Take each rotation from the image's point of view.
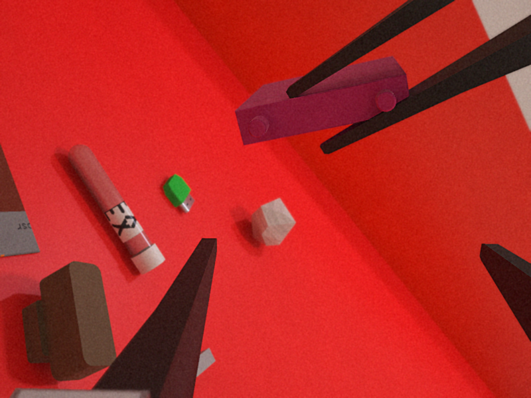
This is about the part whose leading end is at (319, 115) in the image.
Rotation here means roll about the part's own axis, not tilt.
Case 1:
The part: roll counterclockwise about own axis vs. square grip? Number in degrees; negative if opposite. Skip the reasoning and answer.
-19
